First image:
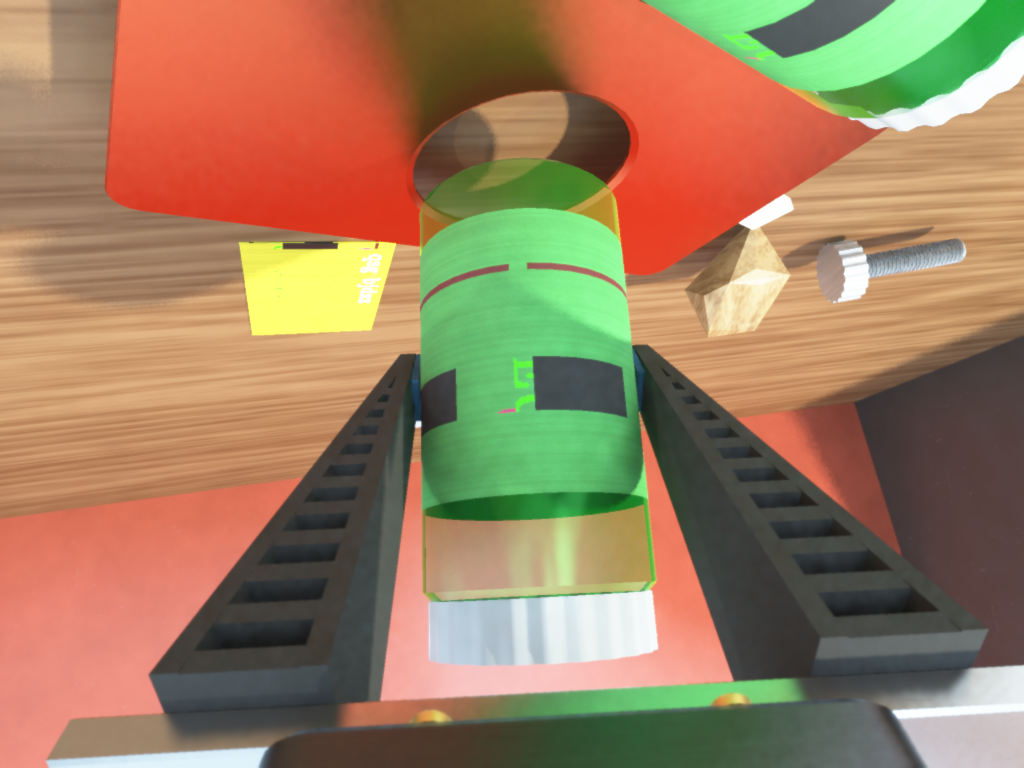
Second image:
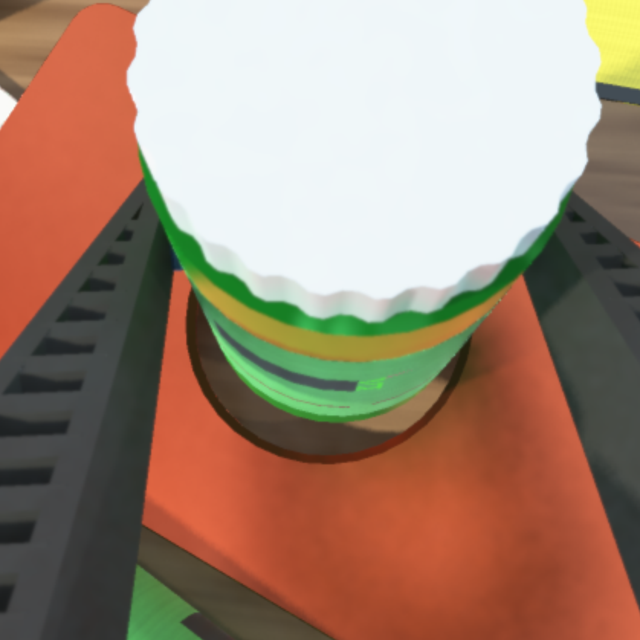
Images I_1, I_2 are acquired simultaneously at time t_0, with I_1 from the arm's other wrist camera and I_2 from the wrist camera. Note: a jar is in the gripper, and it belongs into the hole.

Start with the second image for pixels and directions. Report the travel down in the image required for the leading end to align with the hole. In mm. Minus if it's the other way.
1.6

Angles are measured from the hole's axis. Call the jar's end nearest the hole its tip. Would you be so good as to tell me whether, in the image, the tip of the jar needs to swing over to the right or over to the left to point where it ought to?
It needs to swing 7° over to the right.

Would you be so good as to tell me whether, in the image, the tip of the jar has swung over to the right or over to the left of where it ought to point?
It has swung 7° over to the left.

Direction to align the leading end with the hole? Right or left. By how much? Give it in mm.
Left, 3.3 mm

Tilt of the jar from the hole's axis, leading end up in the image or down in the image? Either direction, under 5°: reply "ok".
ok
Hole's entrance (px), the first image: (523, 172)
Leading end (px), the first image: (518, 213)
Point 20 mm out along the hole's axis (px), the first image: (536, 237)
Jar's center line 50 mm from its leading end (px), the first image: (527, 388)
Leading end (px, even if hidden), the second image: (337, 295)
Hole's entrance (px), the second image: (327, 316)
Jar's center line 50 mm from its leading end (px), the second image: (345, 229)
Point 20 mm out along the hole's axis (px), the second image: (316, 294)
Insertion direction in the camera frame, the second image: [0.11, 0.32, 0.94]
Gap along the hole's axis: 11.5 mm
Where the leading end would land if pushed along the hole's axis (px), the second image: (342, 308)
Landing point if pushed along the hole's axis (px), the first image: (511, 177)
